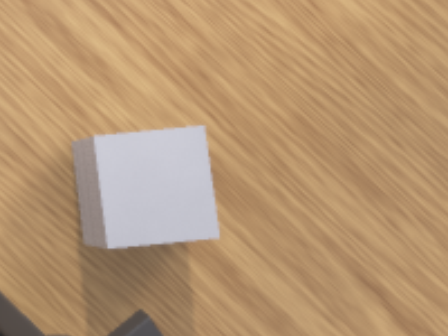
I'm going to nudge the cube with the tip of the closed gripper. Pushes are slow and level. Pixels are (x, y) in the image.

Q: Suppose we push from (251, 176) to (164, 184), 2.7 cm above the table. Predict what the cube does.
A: It slides along with almost no turn.
